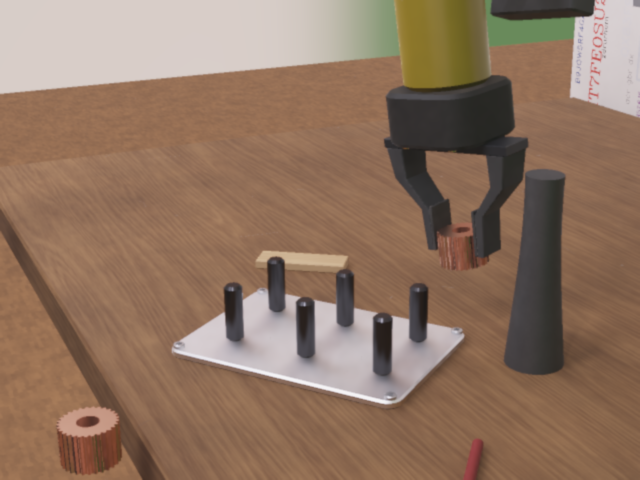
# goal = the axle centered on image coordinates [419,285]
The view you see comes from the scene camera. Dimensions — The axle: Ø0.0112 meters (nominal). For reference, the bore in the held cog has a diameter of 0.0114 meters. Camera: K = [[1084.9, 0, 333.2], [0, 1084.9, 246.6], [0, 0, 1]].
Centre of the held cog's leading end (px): (464, 262)
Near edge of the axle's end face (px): (418, 287)
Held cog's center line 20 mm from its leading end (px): (461, 230)
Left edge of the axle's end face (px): (412, 285)
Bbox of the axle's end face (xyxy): [412, 282, 425, 287]
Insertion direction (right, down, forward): [0.01, 0.94, 0.35]
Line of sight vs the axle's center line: 68 degrees
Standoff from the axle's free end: 4.0 mm
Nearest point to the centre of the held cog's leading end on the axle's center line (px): (419, 279)
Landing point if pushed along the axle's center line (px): (464, 268)
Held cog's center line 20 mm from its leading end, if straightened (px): (465, 231)
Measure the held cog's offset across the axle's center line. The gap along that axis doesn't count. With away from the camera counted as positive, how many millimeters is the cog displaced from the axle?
29.4 mm
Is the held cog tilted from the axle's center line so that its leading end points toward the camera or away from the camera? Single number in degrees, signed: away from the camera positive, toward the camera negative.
-2
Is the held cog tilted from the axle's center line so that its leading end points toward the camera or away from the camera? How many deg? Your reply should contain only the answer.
Toward, 2 degrees
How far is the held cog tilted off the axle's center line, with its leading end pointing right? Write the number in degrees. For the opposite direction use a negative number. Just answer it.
7
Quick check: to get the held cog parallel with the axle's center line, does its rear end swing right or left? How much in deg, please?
Right, 7 degrees
